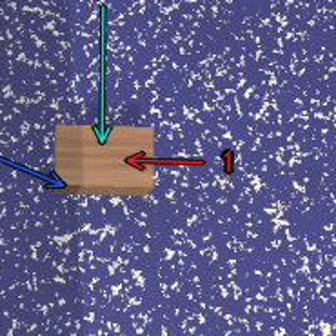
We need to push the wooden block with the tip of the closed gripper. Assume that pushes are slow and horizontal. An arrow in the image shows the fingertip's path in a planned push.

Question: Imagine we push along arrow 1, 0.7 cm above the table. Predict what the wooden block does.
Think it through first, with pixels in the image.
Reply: The push goes from (202, 162) to (128, 160).
In the image, it goes mostly left.
The center of mass is at (102, 161).
The push's line passes through the center of mass.
Pushing left, through the center of mass, slides it with almost no turn.
Answer: It slides along with almost no turn.
